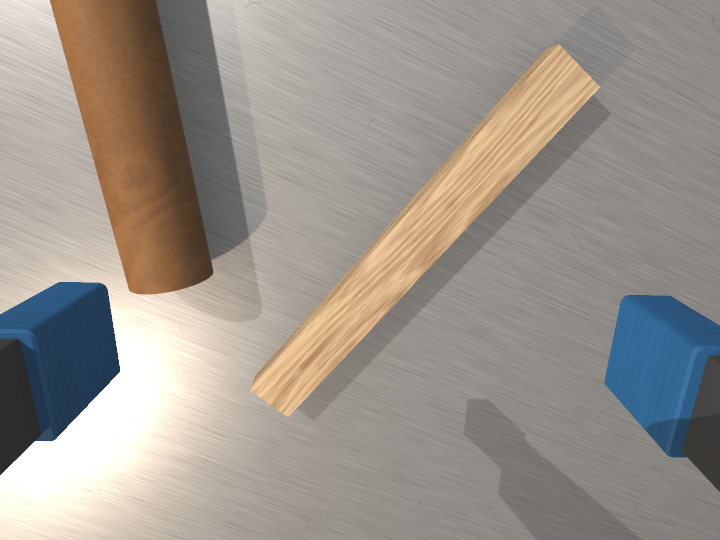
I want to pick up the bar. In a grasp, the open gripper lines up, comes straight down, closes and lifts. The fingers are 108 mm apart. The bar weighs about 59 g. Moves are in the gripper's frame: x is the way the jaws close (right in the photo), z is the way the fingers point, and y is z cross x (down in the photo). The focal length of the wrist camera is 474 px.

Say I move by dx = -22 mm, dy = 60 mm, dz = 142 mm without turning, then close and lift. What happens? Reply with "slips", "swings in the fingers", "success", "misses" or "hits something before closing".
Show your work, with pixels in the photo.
Open fingertips: [222, 315] and [421, 319]
Their height above the table: 6 mm
Way in: clear.
The fingers overlap it by 11 mm from their tips.
Width at the pads: 52 mm
Once gripped, the pads press on it about 5° from head-on.
Weight: about 59 g
Center of mass: [404, 250], 50 mm horizontally from the middle of where it's gripped
The pads can hold that.
Answer: success
